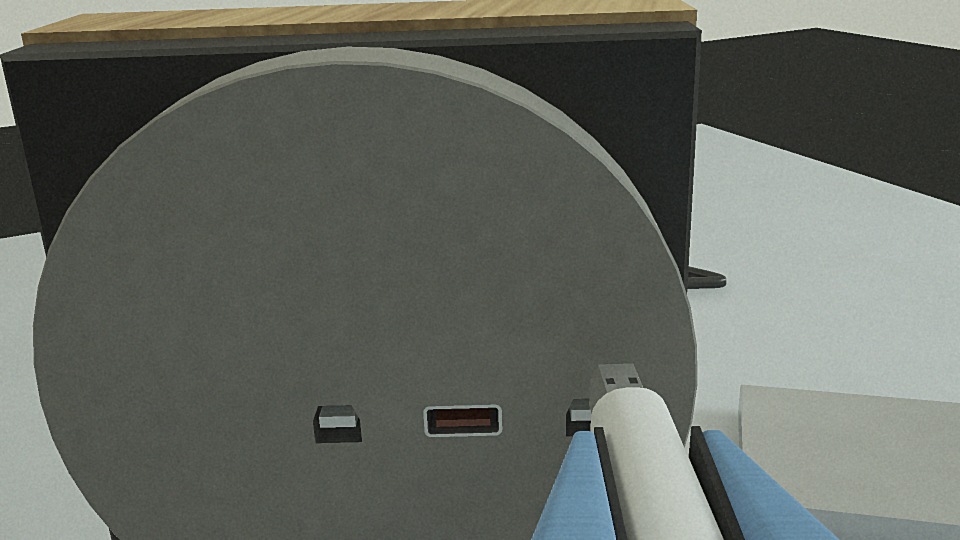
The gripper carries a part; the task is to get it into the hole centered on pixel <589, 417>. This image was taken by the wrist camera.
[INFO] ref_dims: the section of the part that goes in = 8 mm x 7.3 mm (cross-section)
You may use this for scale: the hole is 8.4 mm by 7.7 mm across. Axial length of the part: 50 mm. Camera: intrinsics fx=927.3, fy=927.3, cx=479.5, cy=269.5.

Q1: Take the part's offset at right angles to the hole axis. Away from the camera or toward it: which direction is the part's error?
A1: Toward the camera.
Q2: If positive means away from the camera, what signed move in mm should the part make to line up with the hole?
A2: +12 mm
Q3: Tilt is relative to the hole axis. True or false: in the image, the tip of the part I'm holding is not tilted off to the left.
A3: False
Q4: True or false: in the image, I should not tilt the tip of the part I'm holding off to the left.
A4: True
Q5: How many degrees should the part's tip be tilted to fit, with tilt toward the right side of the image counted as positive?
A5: 2.3°
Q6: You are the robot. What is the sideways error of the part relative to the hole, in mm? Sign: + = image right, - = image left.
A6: +5 mm
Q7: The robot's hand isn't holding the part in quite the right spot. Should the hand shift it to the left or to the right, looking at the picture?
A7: It should shift it to the left.
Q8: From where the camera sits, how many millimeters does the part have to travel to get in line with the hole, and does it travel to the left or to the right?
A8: 5 mm, to the left
